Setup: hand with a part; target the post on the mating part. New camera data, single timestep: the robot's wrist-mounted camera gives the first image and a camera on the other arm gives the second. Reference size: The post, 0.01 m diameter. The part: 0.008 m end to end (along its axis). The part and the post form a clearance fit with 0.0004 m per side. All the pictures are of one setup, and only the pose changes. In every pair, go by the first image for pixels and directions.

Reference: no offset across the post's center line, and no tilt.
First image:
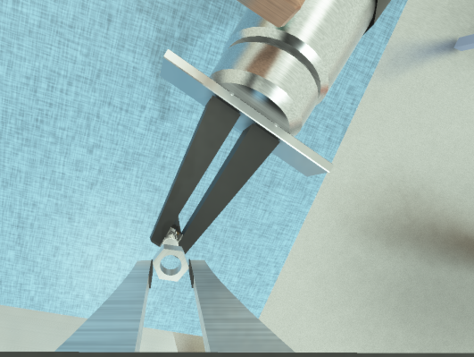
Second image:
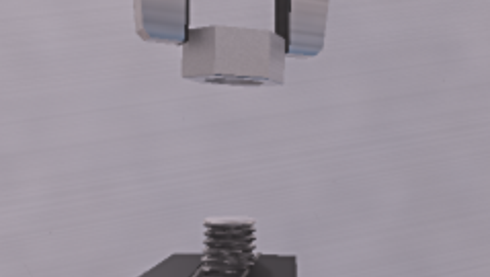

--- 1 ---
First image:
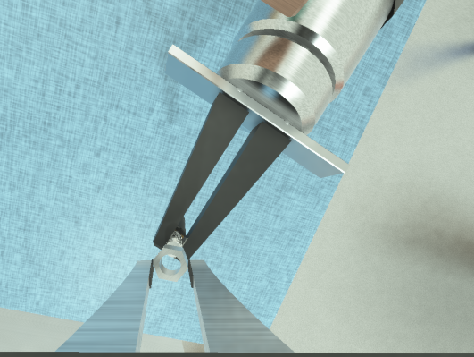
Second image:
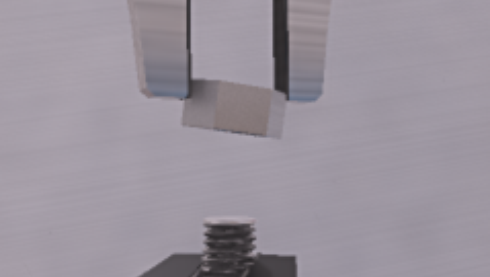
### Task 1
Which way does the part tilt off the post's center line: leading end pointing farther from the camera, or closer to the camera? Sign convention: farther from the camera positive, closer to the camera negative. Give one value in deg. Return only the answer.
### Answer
3
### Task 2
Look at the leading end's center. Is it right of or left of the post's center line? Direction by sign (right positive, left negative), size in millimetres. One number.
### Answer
-0.3
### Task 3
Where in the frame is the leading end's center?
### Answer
(172, 260)
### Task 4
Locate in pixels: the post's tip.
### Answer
(173, 249)
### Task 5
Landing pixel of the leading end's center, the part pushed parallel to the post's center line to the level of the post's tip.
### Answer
(172, 251)

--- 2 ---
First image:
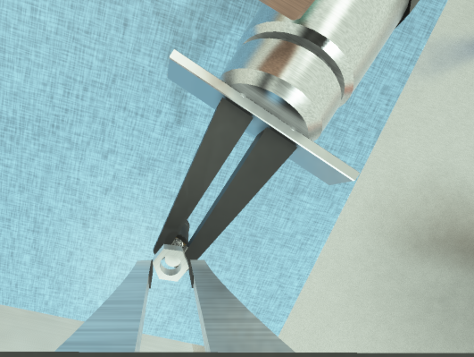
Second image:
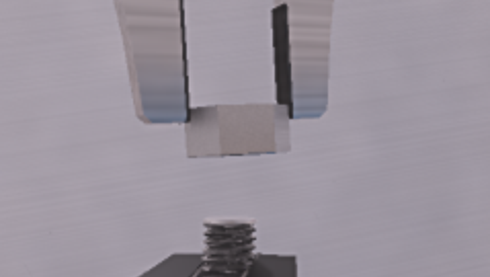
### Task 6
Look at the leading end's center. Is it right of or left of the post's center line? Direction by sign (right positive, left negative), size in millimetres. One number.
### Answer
-1.2
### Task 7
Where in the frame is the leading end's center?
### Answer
(170, 259)
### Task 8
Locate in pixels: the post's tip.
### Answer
(172, 259)
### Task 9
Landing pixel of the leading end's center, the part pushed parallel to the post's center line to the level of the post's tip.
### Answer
(172, 253)

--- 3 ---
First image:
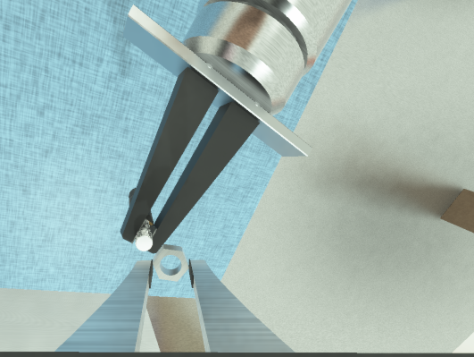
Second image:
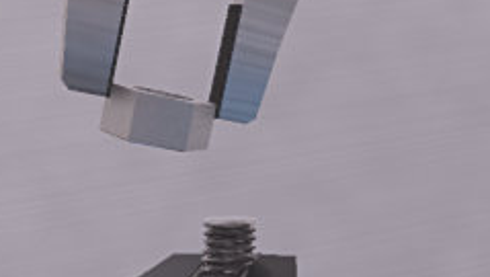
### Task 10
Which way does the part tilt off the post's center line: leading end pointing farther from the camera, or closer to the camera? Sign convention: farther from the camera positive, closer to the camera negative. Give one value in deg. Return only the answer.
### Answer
11
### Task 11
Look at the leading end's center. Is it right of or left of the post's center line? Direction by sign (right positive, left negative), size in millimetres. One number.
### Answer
12.3
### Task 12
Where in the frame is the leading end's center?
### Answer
(170, 259)
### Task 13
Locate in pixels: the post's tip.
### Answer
(144, 243)
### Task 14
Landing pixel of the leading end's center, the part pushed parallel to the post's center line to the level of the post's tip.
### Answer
(167, 247)
